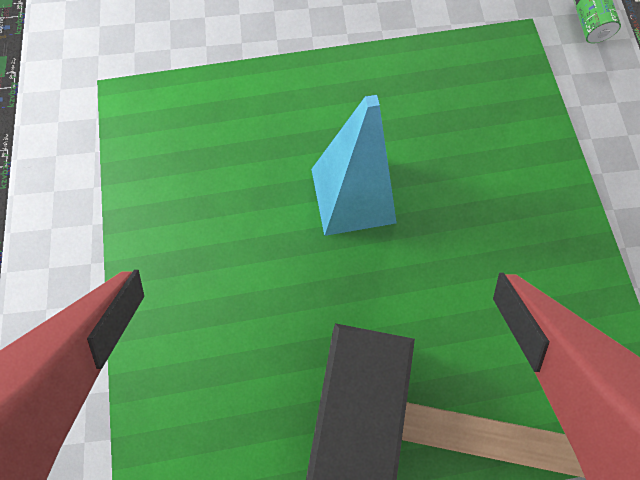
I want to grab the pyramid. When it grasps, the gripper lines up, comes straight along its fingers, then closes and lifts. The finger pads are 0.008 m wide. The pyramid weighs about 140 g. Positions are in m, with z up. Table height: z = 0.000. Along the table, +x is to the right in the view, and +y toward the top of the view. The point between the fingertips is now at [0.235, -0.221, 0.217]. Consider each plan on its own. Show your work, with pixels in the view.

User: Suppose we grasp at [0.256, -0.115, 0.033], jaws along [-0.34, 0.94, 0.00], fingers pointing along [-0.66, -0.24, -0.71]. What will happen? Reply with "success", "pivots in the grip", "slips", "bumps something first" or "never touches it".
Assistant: Open fingertips: [327, 133] and [371, 239]
Their height above the table: 0.033 m
Way in: clear.
The fingers overlap it by 0.039 m from their tips.
Width at the pads: 0.044 m
Once gripped, the pads press on it about 15° from head-on.
Weight: about 140 g
Center of mass: [357, 176]
The pads can hold that.
Answer: success

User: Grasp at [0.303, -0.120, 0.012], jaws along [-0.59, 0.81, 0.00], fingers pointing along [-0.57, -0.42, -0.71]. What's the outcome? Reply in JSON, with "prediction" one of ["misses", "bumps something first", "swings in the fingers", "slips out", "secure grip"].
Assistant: Open fingertips: [374, 159] and [447, 245]
Their height above the table: 0.012 m
Way in: a finger hits the pyramid at [379, 150].
Answer: {"prediction": "bumps something first"}

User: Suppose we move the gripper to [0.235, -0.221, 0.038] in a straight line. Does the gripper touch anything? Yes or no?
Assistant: Path of the gripper's tip: [318, 284] to [318, 336]
Height above the table: 0.217 m to 0.038 m
After 0.166 m, a finger hits the mallet at [391, 340].
Answer: Yes

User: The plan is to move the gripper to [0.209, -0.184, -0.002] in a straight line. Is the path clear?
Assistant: Path of the gripper's tip: [318, 284] to [284, 289]
Height above the table: 0.217 m to -0.002 m
After 0.190 m, a finger hits the mallet at [358, 332].
Answer: No

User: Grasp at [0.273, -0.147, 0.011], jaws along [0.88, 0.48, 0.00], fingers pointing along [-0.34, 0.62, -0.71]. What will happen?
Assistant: Open fingertips: [319, 263] and [419, 210]
Their height above the table: 0.011 m
Way in: a finger hits the mallet at [339, 328].
Answer: A finger hits the mallet on the way in.
